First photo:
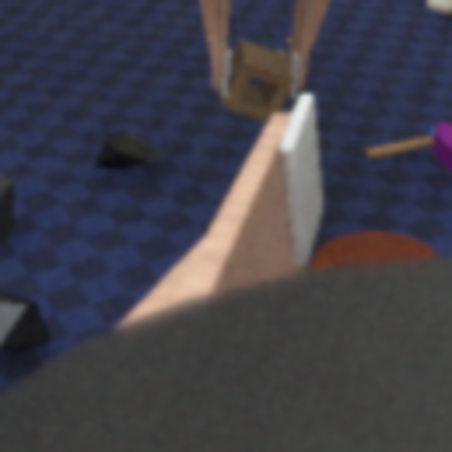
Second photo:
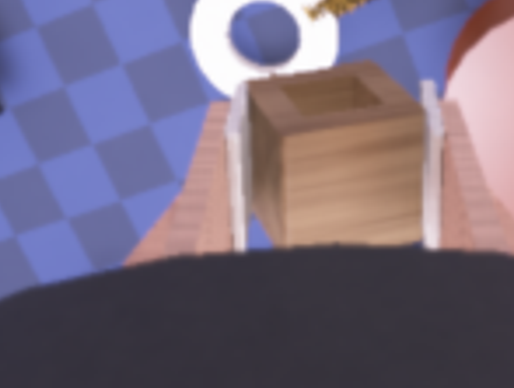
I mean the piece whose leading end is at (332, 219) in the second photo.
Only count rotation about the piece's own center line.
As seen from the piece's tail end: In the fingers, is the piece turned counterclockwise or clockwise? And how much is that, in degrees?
Counterclockwise, 20°
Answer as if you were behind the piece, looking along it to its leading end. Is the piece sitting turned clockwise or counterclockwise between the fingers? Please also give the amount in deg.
Counterclockwise, 20°
